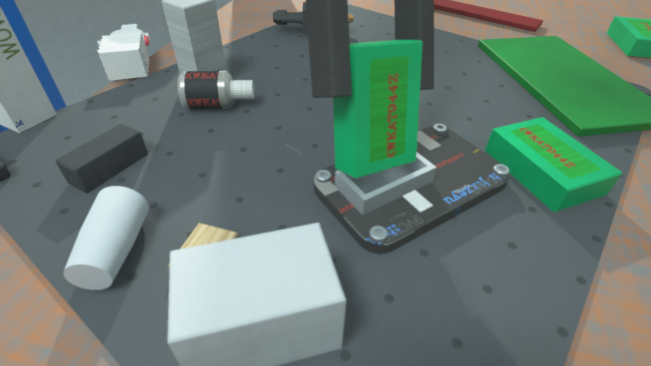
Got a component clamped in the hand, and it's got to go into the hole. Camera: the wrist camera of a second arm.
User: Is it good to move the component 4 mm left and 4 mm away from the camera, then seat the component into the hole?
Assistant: No. That move goes the wrong way. Tilt the component's back end 7° right and 19° towards the camera, pivoting on its leading end. Move the component 4 mm right and 4 mm away from the camera. Then slide it straight in.
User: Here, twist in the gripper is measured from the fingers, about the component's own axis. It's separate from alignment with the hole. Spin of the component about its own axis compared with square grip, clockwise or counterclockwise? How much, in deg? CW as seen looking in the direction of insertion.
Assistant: 0°
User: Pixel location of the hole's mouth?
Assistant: (386, 169)
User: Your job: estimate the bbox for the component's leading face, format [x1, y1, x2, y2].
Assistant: [337, 154, 413, 178]
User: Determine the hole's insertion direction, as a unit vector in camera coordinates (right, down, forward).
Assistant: [-0.02, 0.74, 0.67]
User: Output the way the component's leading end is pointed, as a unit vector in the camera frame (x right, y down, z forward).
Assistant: [0.03, 0.92, 0.38]
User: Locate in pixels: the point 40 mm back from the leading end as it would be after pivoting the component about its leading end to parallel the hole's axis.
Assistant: (388, 75)
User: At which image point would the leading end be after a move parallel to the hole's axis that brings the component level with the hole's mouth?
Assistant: (375, 173)
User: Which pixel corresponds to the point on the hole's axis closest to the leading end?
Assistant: (387, 161)
